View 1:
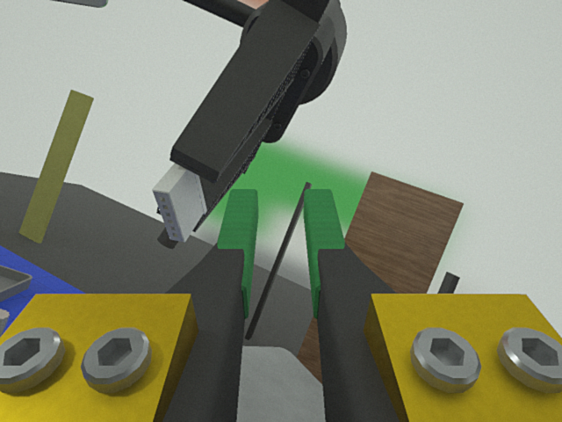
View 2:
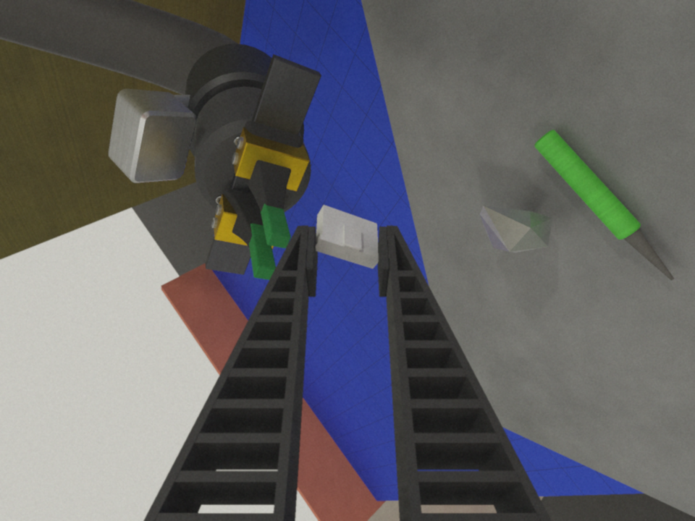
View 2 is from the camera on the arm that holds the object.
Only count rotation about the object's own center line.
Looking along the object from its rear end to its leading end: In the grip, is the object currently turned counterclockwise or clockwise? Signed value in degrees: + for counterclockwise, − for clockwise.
-26.1
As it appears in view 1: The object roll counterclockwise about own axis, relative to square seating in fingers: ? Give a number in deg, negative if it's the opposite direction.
26.1
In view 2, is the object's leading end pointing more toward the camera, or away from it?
Away
